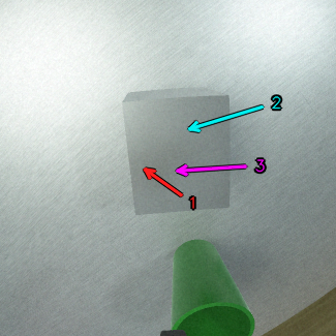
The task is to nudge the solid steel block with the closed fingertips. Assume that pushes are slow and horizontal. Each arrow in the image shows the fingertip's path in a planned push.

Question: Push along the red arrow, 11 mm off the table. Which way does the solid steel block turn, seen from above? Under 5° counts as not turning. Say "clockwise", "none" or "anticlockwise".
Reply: clockwise
